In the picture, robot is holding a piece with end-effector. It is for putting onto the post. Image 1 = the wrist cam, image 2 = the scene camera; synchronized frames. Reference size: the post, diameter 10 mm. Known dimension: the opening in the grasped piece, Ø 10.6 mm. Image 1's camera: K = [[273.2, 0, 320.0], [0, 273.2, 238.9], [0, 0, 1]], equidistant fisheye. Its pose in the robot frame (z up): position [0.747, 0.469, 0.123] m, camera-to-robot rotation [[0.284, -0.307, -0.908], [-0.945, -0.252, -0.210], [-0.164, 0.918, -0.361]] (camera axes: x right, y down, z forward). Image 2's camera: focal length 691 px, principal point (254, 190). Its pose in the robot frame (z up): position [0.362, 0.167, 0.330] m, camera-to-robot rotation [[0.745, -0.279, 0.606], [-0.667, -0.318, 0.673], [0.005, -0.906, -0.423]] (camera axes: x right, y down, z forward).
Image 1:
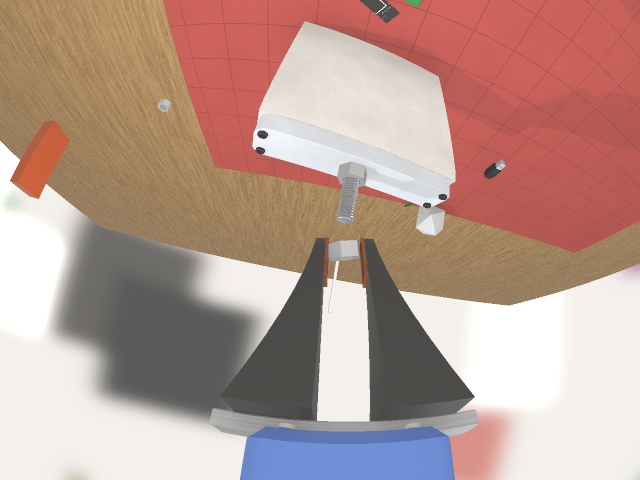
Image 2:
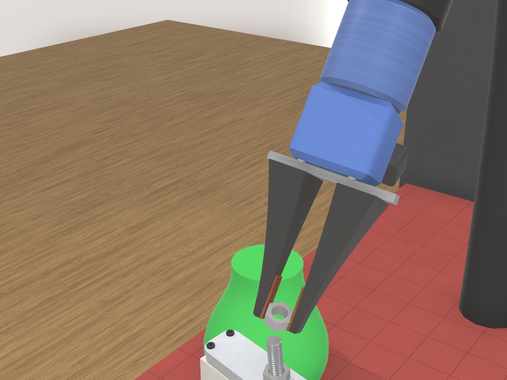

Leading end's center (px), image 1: (343, 243)
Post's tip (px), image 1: (344, 220)
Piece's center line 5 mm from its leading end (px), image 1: (344, 252)
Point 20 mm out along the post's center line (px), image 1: (338, 254)
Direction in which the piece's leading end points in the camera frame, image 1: [-0.09, -0.98, 0.20]
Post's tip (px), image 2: (273, 340)
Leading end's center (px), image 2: (277, 320)
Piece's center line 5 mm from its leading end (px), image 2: (278, 316)
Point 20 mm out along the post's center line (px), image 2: (271, 315)
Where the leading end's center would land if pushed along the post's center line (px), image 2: (278, 338)
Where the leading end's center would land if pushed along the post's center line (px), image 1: (348, 219)

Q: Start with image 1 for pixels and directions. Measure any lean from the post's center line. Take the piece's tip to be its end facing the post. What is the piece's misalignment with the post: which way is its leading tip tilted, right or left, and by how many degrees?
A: Left, 16 degrees

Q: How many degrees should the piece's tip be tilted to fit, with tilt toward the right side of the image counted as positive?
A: 16°

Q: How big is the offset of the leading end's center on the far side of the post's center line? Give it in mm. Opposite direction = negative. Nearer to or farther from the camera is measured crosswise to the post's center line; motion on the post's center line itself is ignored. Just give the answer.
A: -3.3

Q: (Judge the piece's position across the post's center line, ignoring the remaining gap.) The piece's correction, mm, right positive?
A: -1.8 mm

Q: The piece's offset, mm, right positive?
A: 1.8 mm
